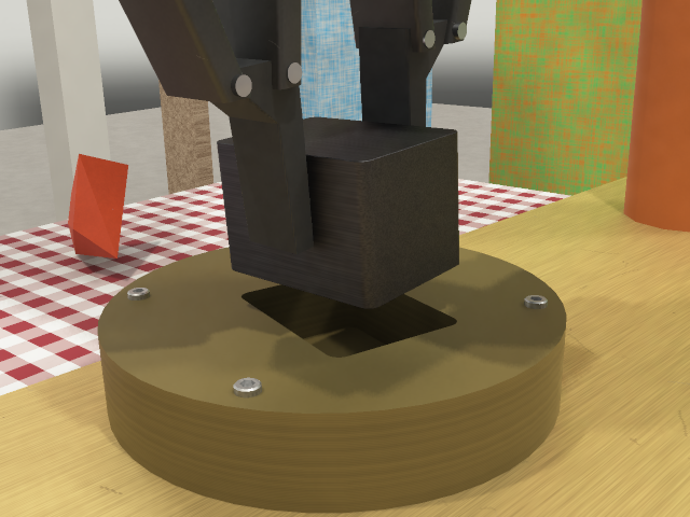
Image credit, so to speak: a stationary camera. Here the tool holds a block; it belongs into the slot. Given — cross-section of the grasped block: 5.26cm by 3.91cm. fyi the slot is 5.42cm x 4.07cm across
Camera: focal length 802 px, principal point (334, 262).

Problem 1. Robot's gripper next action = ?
Swing the block's upper end 3° right, pivoting on its lower end. Roll it 15° clockwise, as seen from its upper end. Move the block 1.1 mm away from the camera. Then push it straight in.
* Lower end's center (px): (343, 265)
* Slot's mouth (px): (344, 307)
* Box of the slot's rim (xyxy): [236, 268, 462, 360]
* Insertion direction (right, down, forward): [0.02, 0.95, 0.32]
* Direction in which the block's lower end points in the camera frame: [0.07, 0.94, 0.34]
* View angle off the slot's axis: 68°
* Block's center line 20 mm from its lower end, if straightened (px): (342, 195)
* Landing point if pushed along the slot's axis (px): (344, 309)
